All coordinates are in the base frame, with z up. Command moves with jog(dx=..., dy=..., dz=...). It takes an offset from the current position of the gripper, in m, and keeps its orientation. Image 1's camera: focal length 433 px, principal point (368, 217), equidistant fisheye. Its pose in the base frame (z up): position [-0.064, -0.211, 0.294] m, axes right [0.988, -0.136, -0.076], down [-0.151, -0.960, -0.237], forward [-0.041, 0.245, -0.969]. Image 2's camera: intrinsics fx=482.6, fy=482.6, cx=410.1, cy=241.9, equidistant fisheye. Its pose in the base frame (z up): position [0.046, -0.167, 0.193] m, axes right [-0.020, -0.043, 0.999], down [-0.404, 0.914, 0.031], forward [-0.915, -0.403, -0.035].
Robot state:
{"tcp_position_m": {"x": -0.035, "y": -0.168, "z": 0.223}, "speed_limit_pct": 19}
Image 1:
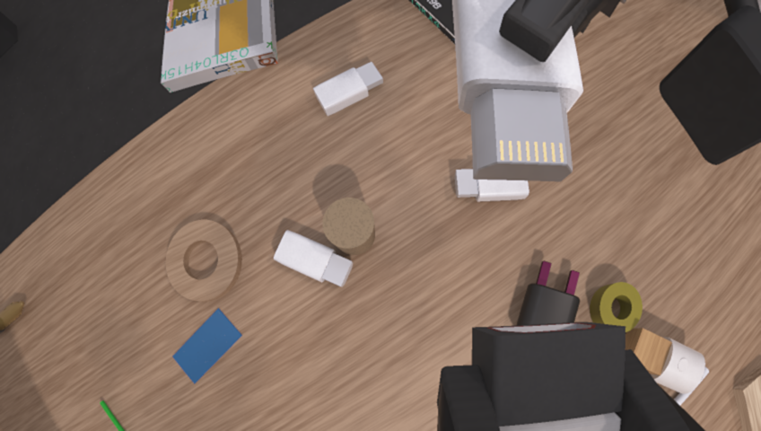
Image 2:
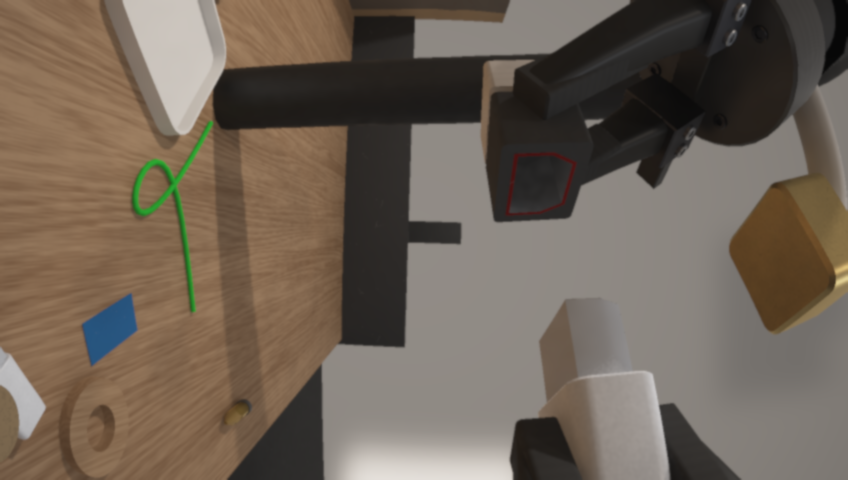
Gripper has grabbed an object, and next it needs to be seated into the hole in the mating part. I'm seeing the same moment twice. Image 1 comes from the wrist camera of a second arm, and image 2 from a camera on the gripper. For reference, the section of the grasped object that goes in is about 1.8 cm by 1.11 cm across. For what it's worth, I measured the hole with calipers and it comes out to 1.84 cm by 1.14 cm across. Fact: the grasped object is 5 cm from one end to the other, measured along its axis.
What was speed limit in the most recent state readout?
19%
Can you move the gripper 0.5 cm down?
jog(dx=0.000, dy=0.000, dz=-0.005)
